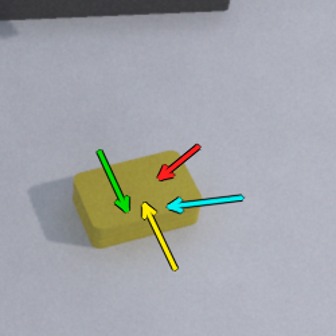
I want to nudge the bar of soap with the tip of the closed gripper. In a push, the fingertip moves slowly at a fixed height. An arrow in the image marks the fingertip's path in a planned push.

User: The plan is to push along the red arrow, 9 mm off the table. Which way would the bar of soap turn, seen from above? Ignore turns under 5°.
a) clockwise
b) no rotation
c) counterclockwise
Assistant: b
